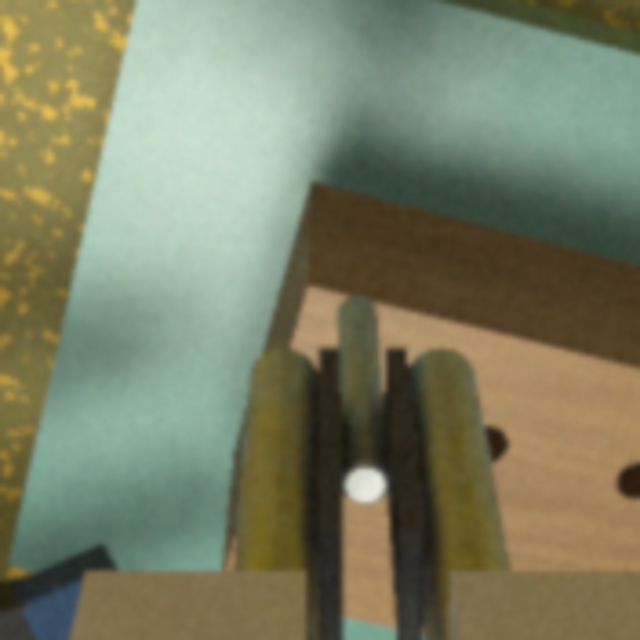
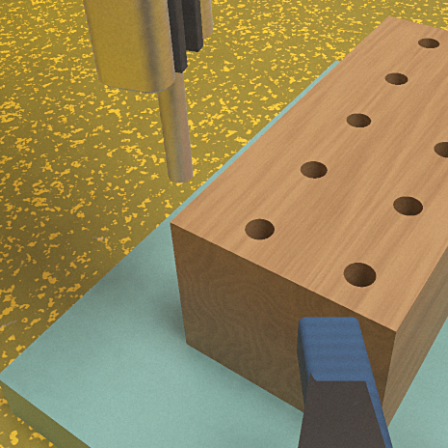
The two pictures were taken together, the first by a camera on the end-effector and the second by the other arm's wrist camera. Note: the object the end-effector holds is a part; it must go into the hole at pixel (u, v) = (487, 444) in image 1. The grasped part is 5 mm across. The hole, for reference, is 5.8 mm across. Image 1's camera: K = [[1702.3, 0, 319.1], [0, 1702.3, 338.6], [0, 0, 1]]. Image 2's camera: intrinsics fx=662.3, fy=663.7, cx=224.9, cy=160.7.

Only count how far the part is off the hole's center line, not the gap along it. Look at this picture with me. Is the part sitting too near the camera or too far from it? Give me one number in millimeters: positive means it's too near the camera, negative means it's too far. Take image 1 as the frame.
+25.0 mm

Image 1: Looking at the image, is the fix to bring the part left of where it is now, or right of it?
The fix is to bring it right.
